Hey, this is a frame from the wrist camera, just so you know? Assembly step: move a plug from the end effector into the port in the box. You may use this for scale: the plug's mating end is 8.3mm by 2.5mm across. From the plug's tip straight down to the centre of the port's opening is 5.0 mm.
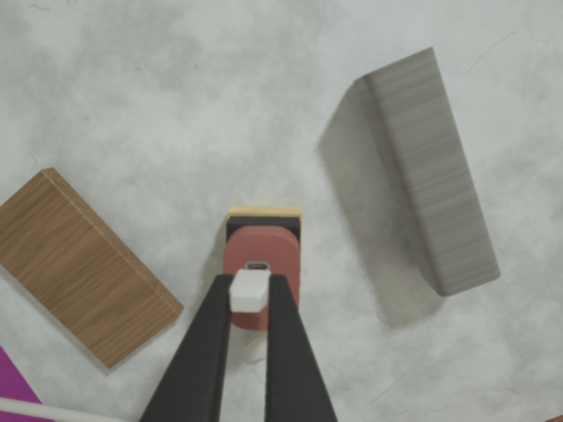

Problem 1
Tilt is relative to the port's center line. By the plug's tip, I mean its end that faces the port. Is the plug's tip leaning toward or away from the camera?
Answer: It's leaning away from the camera.

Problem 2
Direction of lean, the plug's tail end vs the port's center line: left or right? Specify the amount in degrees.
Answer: 3° left

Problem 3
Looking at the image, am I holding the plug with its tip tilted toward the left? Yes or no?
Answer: No
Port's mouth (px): (257,267)
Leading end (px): (256,271)
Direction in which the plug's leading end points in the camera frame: [0.04, -0.17, 0.98]
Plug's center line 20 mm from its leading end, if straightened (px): (252,294)
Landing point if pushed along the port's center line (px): (257,266)
